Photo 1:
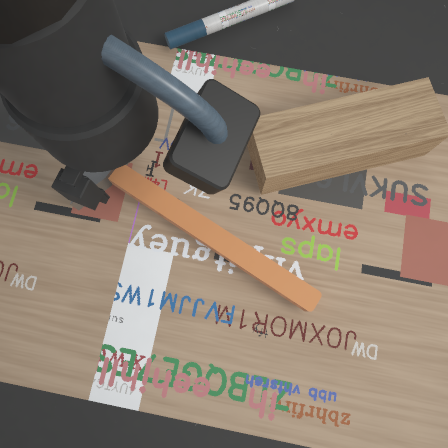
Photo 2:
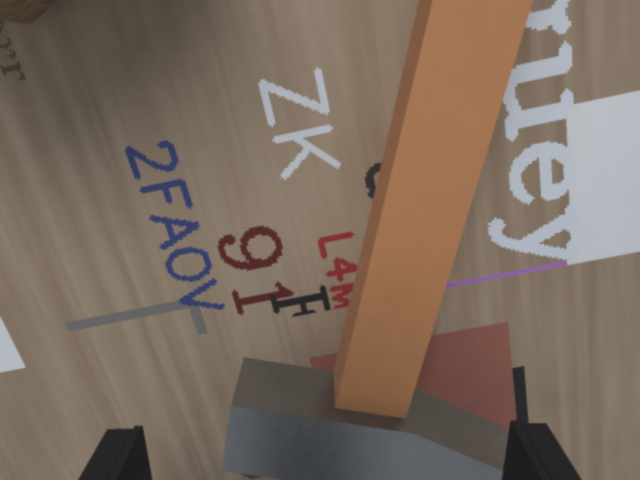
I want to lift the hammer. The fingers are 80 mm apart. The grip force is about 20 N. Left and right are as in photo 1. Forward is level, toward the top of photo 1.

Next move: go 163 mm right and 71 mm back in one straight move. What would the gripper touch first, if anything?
The block
